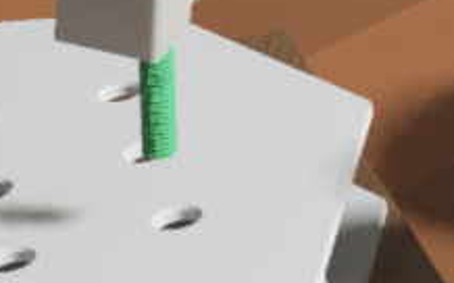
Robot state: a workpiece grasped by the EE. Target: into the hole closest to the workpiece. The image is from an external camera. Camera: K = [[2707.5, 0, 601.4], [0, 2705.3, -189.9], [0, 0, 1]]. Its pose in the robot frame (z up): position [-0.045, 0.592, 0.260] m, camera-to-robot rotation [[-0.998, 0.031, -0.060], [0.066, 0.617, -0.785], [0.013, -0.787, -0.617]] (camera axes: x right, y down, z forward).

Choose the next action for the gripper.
Tilt the workpiece's tail end 7° left and 2° away from the camera, pivoting on its tip. Shift the workpiece 0.6 mm right. Then push it straight in.

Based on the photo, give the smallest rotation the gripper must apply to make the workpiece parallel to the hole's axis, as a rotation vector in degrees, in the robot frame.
[1, 7, 2]

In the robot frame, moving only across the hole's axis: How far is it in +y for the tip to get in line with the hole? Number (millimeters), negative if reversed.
-0.3

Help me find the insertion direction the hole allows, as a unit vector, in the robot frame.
[-0.10, 0.33, -0.94]
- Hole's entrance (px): [176, 217]
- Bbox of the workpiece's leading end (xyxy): [141, 143, 178, 160]
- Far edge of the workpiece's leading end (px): [158, 144]
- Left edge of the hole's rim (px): [154, 222]
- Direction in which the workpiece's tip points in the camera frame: [-0.03, 0.94, 0.34]
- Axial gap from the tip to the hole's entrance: 8.3 mm
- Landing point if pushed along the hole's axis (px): [171, 219]
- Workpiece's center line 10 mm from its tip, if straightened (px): [144, 69]
